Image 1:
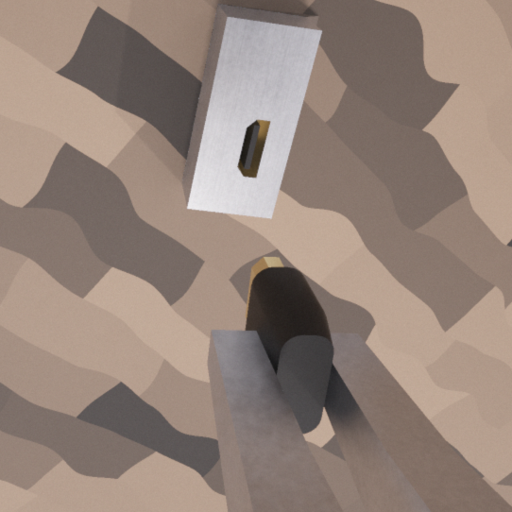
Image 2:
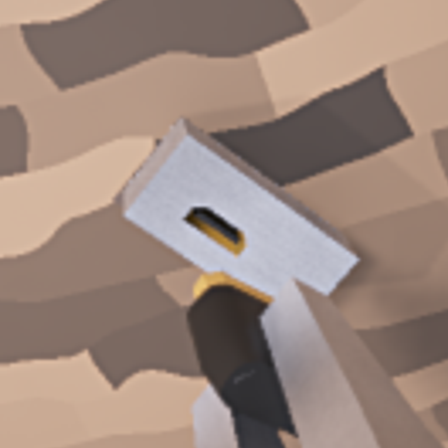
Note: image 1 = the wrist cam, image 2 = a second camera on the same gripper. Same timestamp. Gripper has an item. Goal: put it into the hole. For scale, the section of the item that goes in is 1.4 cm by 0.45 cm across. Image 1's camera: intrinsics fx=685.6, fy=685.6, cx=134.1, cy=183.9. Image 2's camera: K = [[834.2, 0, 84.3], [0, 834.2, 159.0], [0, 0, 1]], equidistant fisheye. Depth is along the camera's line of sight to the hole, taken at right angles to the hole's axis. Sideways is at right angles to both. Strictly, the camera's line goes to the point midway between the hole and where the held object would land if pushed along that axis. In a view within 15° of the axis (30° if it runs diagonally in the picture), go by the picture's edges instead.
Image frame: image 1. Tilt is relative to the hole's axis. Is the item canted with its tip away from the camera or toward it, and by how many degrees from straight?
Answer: Tip away from the camera, 4°
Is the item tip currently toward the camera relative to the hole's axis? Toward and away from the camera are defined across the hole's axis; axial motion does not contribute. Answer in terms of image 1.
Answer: no
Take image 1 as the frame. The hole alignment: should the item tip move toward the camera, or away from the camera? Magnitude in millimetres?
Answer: 3 mm toward
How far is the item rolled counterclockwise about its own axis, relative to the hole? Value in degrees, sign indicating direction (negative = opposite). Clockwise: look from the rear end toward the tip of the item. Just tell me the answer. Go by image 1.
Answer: +5
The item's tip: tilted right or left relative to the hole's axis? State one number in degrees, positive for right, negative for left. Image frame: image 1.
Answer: -2
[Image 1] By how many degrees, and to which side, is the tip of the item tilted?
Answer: 2° to the left
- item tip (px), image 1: (260, 291)
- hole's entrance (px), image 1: (252, 148)
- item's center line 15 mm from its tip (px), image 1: (281, 340)
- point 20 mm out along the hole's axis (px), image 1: (270, 186)
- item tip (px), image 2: (239, 295)
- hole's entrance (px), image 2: (218, 229)
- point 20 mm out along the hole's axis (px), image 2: (230, 271)
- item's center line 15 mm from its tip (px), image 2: (262, 350)
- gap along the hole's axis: 48 mm
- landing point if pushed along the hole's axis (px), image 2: (205, 185)
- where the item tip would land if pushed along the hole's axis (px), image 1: (220, 176)
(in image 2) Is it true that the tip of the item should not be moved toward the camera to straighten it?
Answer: Yes
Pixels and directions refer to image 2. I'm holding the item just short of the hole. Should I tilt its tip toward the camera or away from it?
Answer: Away from the camera.
